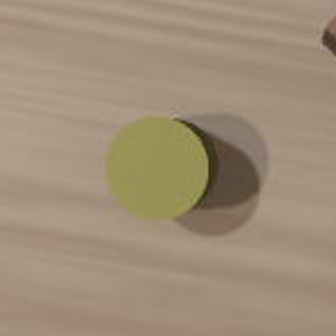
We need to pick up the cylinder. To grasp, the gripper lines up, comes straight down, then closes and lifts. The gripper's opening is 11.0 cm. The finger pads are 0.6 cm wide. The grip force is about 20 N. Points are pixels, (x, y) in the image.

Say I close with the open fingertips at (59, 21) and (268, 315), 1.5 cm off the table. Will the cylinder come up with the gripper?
Yes.
